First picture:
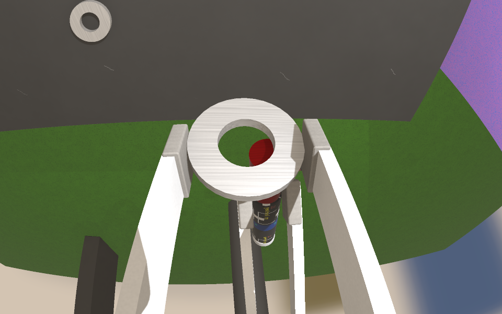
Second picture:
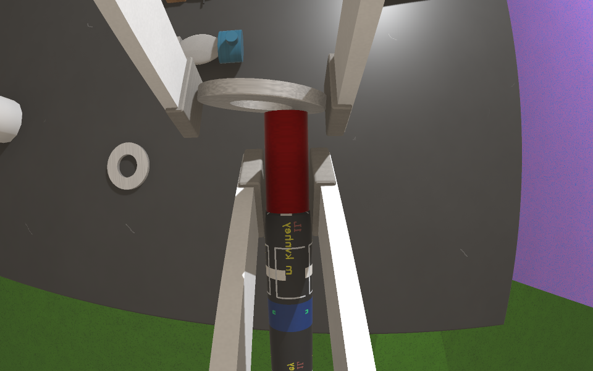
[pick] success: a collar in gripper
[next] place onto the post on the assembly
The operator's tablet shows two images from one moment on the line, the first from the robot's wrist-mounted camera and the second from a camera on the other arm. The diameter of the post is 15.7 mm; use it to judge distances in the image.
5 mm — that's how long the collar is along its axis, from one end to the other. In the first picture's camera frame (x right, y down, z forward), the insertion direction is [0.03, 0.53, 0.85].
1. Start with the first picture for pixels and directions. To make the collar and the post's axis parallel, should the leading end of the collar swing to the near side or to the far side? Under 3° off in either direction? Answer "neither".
neither

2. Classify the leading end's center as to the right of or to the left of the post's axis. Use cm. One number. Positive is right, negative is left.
-0.90

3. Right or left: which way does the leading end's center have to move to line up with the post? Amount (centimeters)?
right, 0.90 cm

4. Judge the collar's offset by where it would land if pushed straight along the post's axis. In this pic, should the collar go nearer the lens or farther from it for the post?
Nearer

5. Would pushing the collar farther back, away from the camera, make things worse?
Yes

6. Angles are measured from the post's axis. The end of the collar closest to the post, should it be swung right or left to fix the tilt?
It should be swung right.

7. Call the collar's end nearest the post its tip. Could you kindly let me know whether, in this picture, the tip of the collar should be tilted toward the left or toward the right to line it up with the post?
The tip should be tilted toward the right.

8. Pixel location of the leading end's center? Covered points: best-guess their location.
[245, 148]

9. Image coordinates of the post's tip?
[267, 154]

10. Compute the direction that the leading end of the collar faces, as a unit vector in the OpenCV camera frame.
[-0.08, 0.52, 0.85]

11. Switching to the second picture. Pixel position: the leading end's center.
[261, 105]

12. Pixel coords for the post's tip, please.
[285, 112]

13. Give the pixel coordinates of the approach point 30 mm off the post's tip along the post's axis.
[284, 34]

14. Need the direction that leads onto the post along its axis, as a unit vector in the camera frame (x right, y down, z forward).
[0.02, 1.00, 0.08]

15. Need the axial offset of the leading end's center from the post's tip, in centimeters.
0.31 cm

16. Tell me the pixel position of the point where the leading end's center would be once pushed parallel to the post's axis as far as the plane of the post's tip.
[261, 114]

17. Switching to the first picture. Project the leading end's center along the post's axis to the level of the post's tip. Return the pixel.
[246, 152]

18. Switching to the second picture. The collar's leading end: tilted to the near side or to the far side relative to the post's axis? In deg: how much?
far side, 1°
